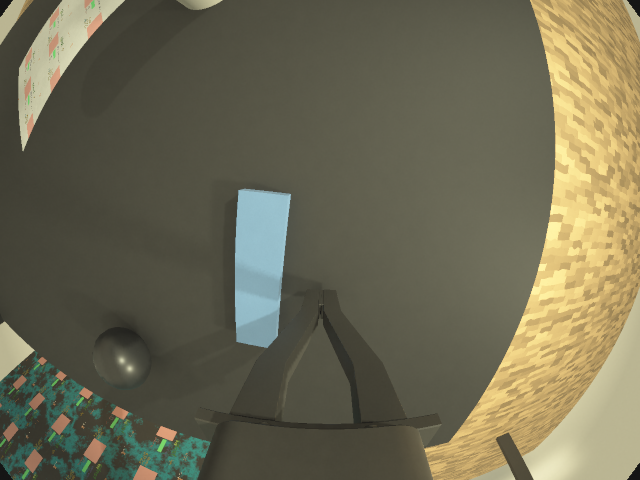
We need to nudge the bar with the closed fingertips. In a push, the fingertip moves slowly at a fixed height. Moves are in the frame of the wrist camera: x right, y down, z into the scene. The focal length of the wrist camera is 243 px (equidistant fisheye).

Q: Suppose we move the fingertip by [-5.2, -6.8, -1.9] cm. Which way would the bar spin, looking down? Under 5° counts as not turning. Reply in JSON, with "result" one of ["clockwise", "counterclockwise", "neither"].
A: {"result": "counterclockwise"}
